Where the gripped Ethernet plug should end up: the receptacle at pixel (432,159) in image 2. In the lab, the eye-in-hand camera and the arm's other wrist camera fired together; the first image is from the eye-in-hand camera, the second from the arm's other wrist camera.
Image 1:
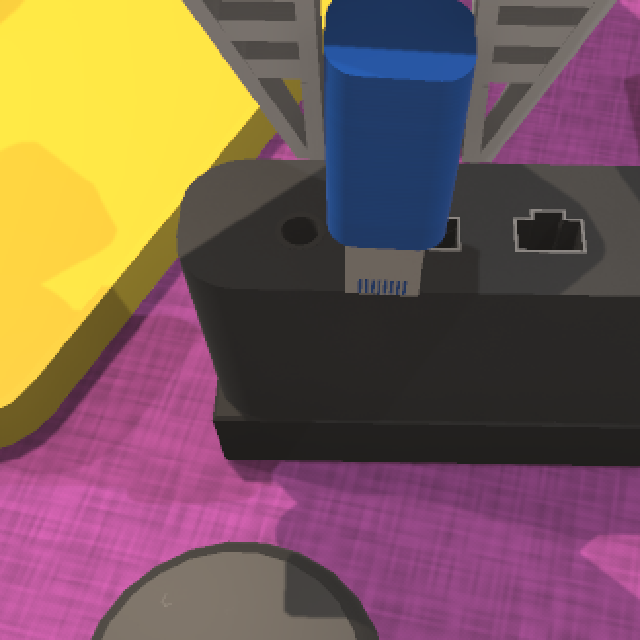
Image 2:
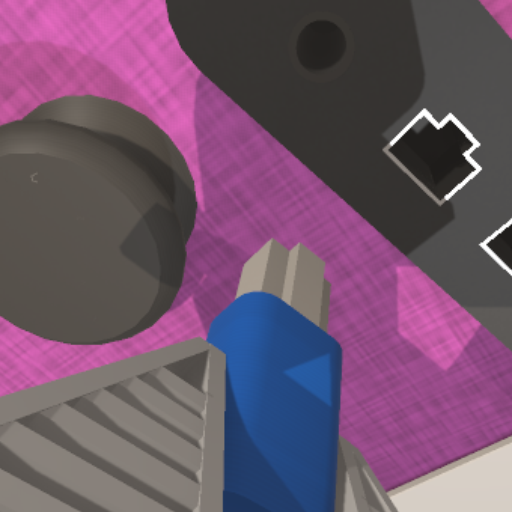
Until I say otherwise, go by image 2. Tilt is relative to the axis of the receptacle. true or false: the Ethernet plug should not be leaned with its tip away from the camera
false
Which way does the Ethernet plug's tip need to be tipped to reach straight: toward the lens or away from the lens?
Away from the lens, by 6°.
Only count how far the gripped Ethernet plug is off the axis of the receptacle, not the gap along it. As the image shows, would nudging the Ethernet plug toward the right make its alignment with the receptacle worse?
No
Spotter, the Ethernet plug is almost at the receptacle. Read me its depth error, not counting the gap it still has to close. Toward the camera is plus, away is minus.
-9.5 mm
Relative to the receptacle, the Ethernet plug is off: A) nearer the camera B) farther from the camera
B
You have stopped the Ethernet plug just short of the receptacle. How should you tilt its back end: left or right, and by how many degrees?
Right, 3°
